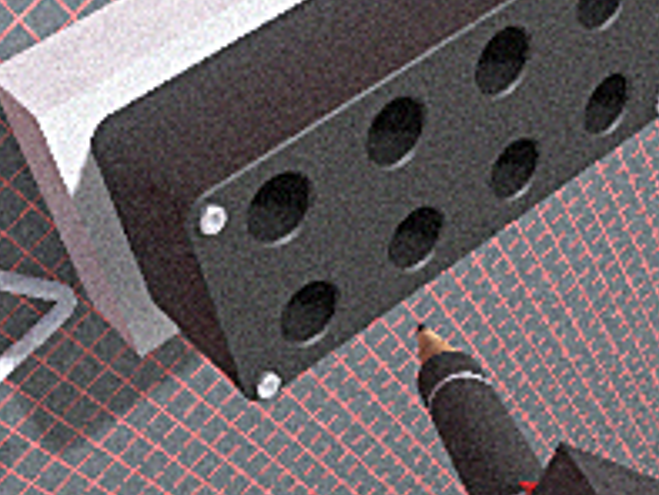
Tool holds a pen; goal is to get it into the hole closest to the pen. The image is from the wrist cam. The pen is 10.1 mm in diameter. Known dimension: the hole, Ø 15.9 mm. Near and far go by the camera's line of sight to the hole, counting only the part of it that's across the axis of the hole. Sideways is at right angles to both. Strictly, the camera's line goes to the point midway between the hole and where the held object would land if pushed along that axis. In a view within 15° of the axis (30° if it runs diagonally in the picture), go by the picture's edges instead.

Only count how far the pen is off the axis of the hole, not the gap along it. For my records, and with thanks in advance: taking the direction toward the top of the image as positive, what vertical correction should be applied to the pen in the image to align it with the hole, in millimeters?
+1.6 mm
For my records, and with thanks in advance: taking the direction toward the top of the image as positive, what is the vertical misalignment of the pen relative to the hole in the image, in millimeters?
-1.6 mm
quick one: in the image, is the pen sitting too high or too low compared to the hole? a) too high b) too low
b
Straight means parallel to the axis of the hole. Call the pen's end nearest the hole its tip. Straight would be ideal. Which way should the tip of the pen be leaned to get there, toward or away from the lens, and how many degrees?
Toward the lens, 32°
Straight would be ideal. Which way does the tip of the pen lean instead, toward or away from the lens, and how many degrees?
Away from the lens, 32°
